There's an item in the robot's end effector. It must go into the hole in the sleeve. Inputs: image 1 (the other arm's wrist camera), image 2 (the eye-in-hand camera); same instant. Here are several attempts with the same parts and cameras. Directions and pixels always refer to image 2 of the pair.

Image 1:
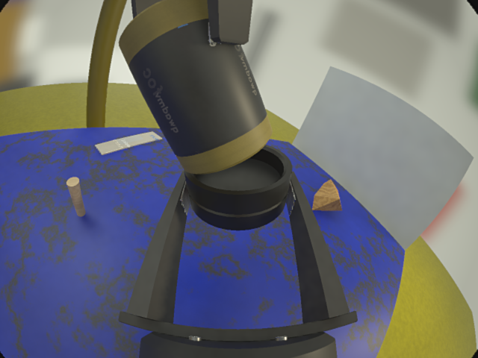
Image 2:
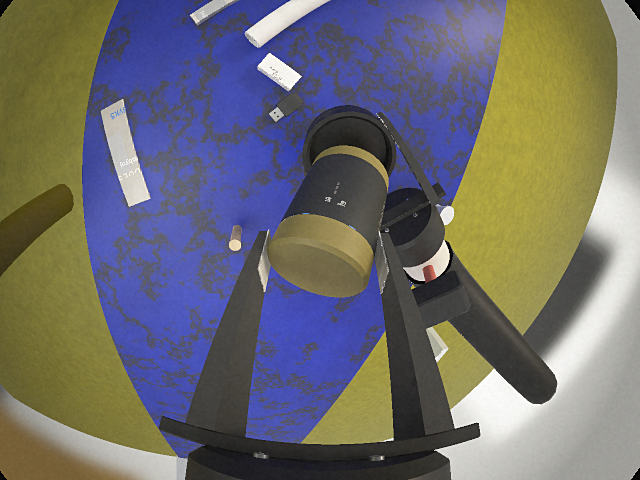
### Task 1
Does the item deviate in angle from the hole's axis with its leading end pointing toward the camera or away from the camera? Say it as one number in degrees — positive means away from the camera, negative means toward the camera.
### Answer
-8.9
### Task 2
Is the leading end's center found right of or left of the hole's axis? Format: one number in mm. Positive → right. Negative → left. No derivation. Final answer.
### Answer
-3
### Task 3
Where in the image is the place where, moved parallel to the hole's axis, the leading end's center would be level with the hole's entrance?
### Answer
(348, 169)

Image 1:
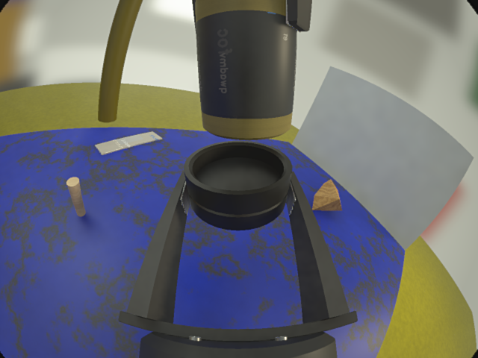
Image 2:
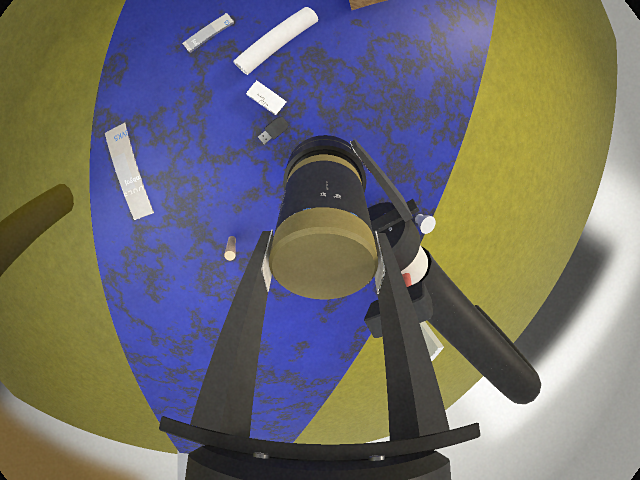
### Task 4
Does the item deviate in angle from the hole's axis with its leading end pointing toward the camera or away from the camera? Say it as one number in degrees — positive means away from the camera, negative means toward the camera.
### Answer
-1.8
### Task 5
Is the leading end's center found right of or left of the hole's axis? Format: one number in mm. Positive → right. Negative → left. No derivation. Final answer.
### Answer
0
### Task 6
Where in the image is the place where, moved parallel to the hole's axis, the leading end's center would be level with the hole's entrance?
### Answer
(324, 174)

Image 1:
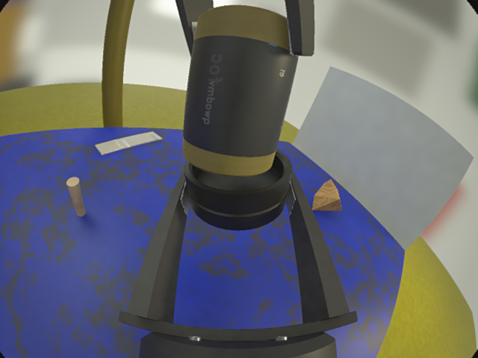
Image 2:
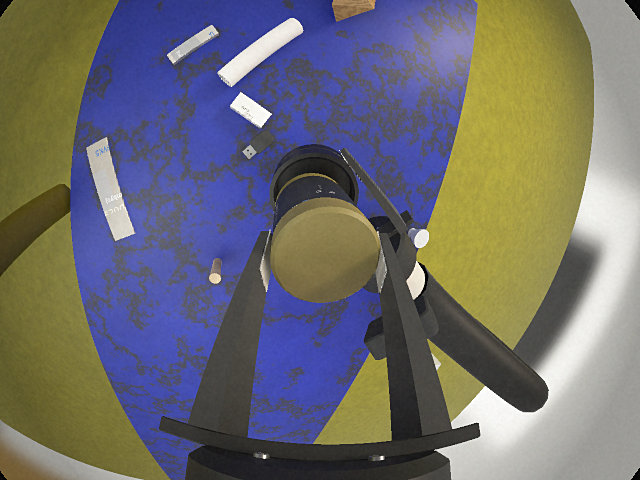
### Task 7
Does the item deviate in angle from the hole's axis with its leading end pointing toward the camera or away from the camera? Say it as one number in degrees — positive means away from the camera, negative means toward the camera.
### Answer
8.8
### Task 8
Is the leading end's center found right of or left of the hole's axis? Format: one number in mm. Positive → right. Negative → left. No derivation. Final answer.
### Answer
-3
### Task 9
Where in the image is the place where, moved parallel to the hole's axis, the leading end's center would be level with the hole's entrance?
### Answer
(311, 204)

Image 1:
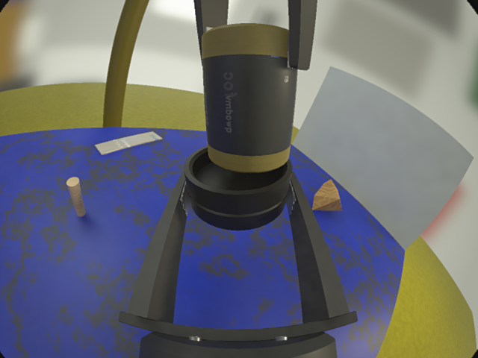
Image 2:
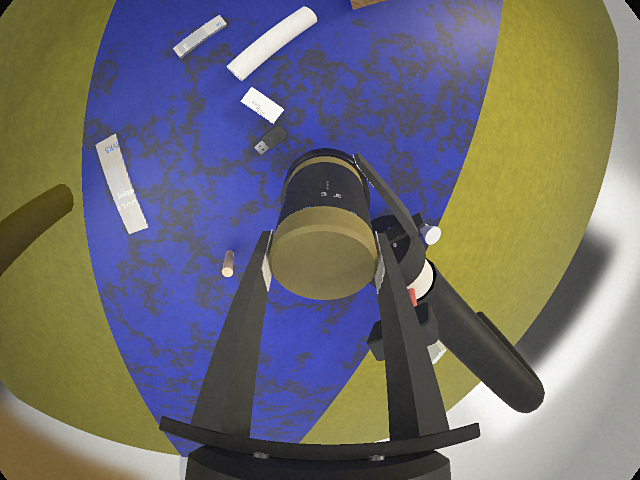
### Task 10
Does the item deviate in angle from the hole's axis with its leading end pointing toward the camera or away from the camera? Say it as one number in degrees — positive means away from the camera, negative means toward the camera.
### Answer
0.0
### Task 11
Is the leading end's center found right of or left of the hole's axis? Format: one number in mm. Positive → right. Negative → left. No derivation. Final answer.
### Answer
0
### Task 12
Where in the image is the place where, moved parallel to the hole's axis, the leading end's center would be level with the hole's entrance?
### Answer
(325, 189)

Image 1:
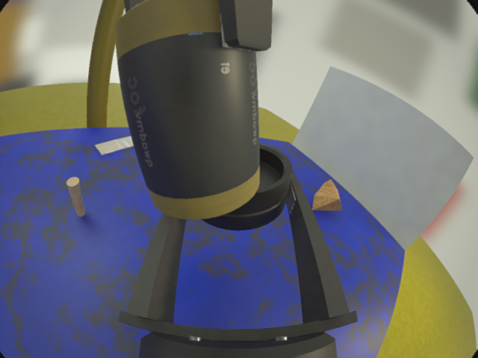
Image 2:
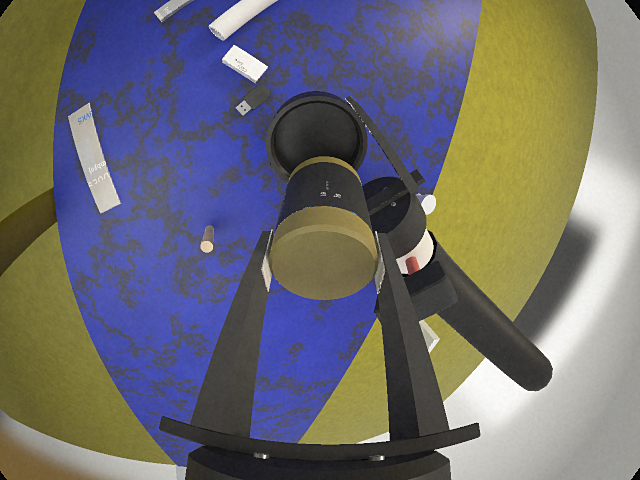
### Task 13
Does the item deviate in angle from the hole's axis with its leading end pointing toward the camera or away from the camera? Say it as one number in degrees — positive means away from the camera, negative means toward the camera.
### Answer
0.7
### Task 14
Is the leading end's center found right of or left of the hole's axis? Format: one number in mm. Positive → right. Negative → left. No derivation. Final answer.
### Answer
1
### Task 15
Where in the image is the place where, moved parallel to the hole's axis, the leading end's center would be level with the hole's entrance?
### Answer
(324, 188)

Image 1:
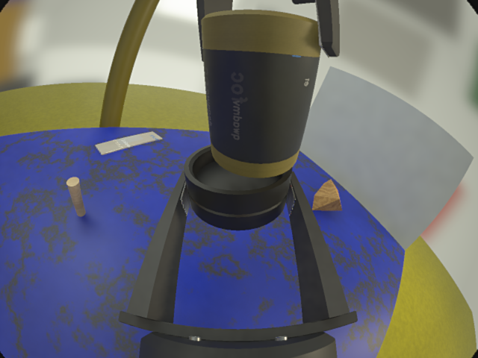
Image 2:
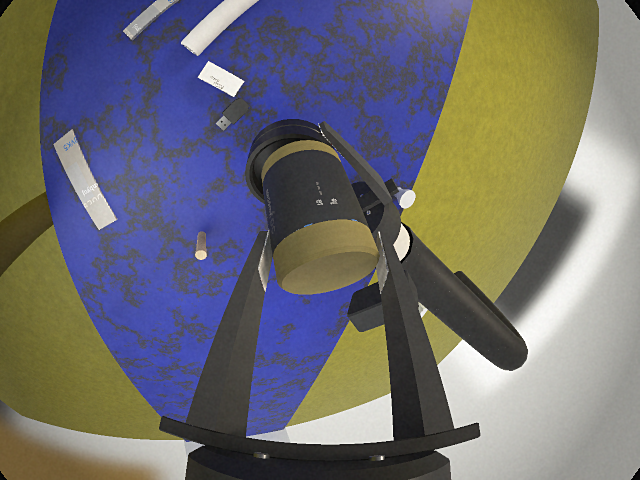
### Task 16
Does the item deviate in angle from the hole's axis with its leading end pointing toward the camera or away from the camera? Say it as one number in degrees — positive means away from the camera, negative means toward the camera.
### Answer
-9.4
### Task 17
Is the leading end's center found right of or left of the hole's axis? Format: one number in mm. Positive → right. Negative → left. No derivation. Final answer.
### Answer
7
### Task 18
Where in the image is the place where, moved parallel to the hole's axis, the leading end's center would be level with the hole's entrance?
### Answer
(300, 165)
